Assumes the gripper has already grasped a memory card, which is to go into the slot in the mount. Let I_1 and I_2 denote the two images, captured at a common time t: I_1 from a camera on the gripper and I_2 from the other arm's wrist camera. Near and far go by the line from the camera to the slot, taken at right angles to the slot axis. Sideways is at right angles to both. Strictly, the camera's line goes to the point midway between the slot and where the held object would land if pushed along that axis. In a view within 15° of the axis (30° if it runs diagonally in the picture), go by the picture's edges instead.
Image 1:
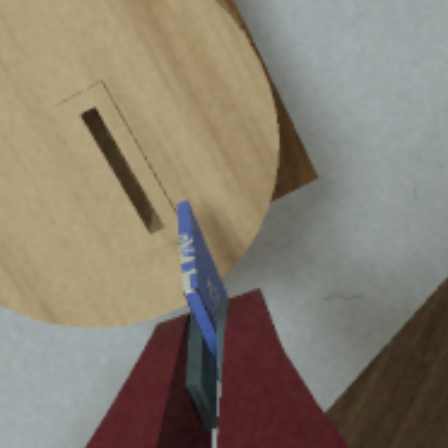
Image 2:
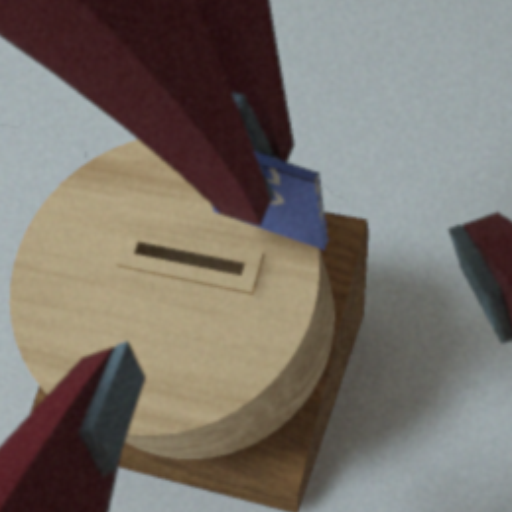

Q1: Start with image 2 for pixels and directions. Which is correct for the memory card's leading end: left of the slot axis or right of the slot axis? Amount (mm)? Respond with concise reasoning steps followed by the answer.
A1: Leading end at (270, 226), slot at (188, 258)
Gap along the axis ≈ 9.8 mm
Pushed straight in, it lands at (278, 244)
Its miss has a component of 84.4 px right
Scale that way ≈ 4.68 px/mm
Offset = 84.4 / 4.68 = 18.0 mm
So: Right, 18.0 mm

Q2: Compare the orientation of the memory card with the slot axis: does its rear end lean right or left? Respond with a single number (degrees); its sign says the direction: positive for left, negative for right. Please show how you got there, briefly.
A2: Leading end at (270, 226)
10 mm back along its center line: (265, 207)
If it were straight, that would be at (261, 206)
The difference has a component of 2.3 px right
At about 5.21 px/mm, that's 2.3 / 5.21 = 0.4 mm
Its rear end leans asin(0.4 / 10) = 2° that way, so its leading end points left
So: -2

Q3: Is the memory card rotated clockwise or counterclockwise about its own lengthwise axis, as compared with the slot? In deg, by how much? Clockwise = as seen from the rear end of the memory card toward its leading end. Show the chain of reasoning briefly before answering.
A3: Across its leading end, its midline runs from (216, 208) to (325, 245)
Matched to the slot, that would run from (214, 214) to (328, 239)
So it's rolled about 7° clockwise
So: Clockwise, 7°

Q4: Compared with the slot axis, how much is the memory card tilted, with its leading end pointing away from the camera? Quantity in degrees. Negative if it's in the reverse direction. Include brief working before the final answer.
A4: Leading end at (270, 226)
10 mm back along its center line: (265, 207)
If it were straight, that would be at (261, 206)
The difference has a component of 2.2 px towards the camera
At about 4.71 px/mm, that's 2.2 / 4.71 = 0.5 mm
Its rear end leans asin(0.5 / 10) = 3° that way, so its leading end points away from the camera
So: 3

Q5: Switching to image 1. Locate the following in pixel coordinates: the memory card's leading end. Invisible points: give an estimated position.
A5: (207, 261)

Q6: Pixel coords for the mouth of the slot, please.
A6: (123, 172)

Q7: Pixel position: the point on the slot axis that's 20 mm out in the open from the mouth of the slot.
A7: (116, 210)

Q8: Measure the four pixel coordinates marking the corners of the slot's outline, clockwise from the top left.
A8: (79, 114), (95, 106), (164, 227), (150, 235)

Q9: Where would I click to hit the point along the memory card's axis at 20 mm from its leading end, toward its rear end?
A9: (214, 318)

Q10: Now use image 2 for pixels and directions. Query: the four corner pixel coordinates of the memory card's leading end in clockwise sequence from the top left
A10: (218, 204), (327, 241), (324, 250), (214, 213)

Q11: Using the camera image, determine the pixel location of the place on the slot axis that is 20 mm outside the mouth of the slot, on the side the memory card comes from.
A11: (163, 221)

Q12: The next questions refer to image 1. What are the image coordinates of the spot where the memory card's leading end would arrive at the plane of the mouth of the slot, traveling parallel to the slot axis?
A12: (205, 240)

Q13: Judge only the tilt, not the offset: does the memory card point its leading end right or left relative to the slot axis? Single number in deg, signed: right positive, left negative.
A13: -2

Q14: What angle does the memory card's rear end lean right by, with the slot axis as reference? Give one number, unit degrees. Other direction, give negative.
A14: 2

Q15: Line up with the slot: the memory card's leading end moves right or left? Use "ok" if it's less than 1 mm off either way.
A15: Left

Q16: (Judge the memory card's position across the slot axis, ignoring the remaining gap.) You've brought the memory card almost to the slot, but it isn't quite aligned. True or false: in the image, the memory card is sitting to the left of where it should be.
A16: False
